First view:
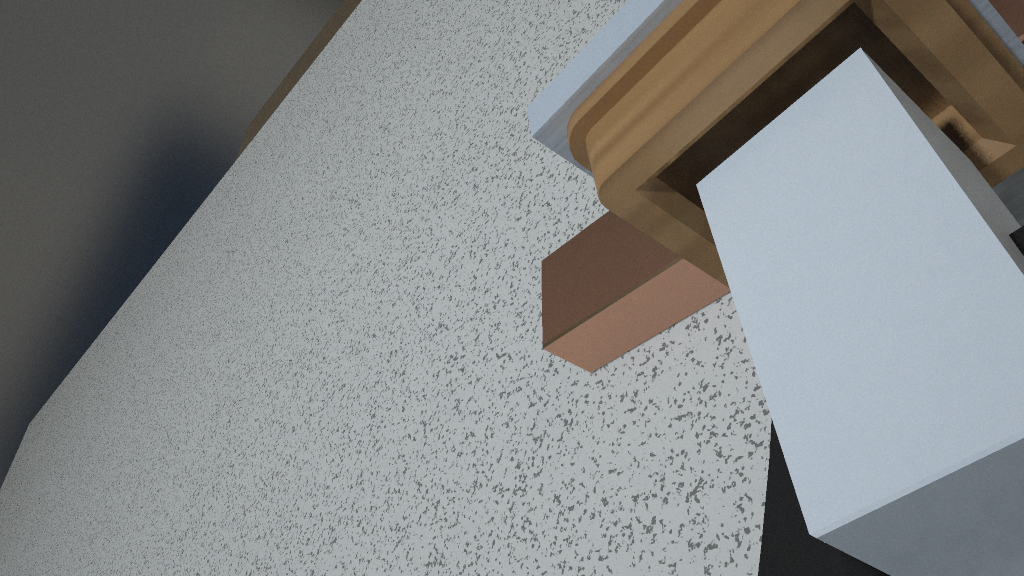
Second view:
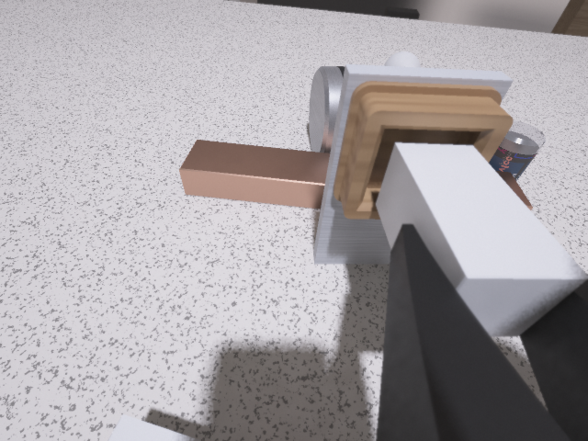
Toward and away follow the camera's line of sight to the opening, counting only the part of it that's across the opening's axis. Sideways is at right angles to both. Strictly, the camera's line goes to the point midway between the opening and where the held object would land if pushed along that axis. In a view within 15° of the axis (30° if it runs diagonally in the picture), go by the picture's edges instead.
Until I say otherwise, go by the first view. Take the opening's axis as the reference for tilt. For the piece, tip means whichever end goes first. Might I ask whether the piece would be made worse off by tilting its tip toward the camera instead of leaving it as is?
No
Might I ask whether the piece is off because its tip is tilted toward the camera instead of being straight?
No
